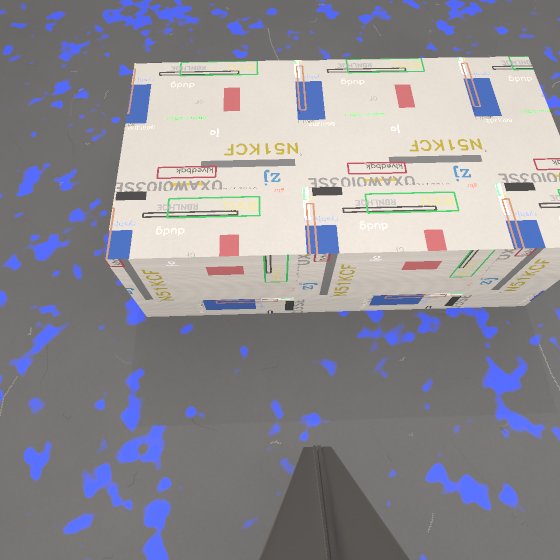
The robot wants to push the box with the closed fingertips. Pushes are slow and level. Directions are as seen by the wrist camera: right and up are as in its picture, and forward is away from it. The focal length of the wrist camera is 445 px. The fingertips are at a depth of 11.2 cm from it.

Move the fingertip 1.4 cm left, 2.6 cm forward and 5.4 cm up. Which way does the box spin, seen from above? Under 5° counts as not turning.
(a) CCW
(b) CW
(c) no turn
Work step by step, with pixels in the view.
The push goes from (316, 460) to (263, 250).
In the view, it goes mostly up.
The center of mass is at (335, 188). Projected to the push's height, it's at (332, 201).
The push's line passes left of the center of mass.
Pushing up, left of the center of mass, turns it clockwise.
Answer: b
